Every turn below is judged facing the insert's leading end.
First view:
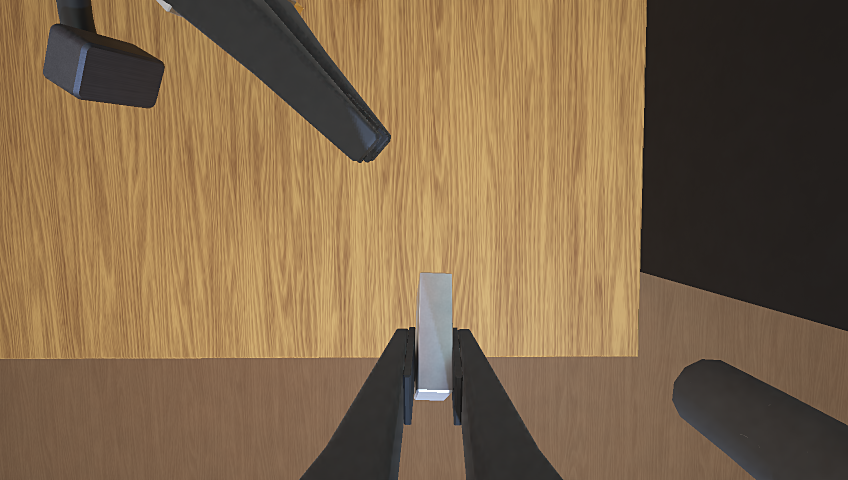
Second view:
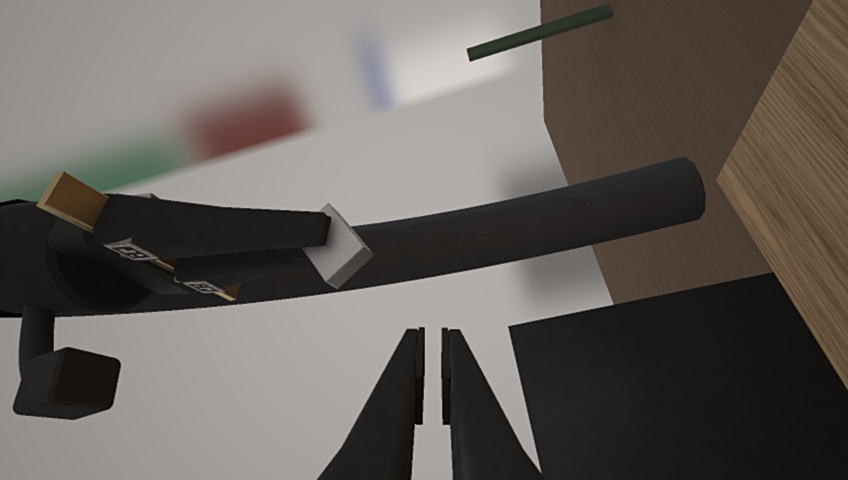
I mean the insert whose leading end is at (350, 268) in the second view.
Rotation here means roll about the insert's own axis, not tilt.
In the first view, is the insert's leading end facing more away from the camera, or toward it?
Away
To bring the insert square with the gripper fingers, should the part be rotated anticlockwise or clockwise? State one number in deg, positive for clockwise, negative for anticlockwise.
4.5
